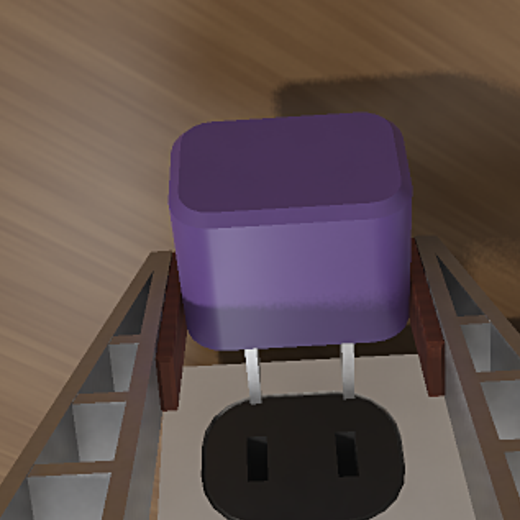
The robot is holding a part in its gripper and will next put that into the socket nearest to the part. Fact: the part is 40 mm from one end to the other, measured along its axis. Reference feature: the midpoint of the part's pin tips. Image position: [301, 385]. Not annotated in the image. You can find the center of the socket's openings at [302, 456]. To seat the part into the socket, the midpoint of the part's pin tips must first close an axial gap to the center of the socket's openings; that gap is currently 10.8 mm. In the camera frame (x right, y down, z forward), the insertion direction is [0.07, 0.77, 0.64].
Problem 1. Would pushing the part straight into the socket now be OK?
No. Move the part 0.6 mm left and 3.9 mm closer to the camera. Then slide it straight in.
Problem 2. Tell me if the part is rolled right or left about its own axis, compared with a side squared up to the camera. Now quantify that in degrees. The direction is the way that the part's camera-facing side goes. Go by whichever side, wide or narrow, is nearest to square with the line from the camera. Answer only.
0°
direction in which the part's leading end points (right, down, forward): [0.07, 0.77, 0.64]
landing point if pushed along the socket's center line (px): [304, 434]
